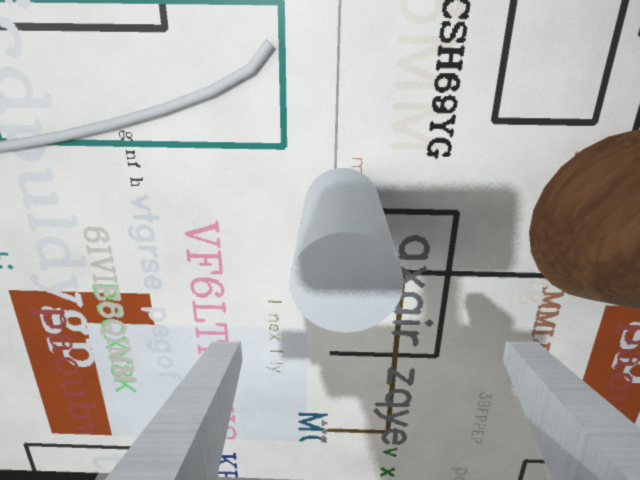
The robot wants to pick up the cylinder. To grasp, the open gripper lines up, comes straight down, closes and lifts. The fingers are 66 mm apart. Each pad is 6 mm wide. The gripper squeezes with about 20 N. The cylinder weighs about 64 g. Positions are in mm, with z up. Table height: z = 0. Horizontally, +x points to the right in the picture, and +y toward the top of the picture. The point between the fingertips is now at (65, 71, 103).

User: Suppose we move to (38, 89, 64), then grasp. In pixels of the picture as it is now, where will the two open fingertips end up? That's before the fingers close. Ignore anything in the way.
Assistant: (177, 227) and (384, 225)

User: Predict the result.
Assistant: A finger hits the cylinder on the way in.
